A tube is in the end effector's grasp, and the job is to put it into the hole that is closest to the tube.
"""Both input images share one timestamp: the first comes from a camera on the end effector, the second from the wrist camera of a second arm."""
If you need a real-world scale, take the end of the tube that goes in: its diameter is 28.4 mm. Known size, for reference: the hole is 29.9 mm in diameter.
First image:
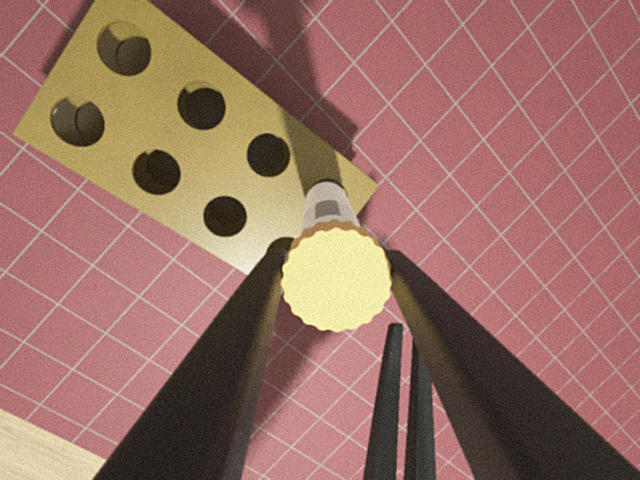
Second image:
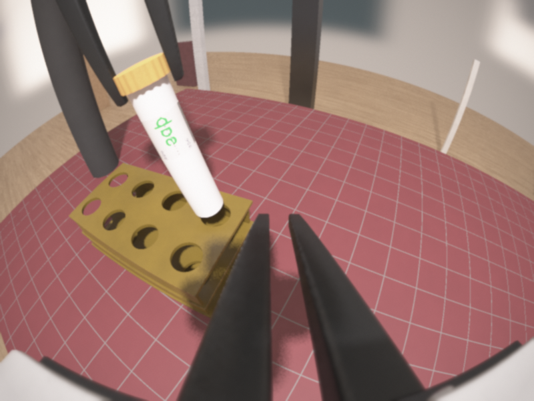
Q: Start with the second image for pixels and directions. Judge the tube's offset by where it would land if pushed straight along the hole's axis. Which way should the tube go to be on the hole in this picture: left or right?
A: right
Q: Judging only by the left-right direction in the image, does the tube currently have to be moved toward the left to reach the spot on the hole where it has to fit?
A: No
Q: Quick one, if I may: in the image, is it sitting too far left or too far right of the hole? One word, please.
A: left
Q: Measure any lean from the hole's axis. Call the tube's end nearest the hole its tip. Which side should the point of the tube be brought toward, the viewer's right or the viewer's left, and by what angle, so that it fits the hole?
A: The viewer's left, 11°
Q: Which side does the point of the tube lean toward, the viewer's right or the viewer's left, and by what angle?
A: The viewer's right, 11°
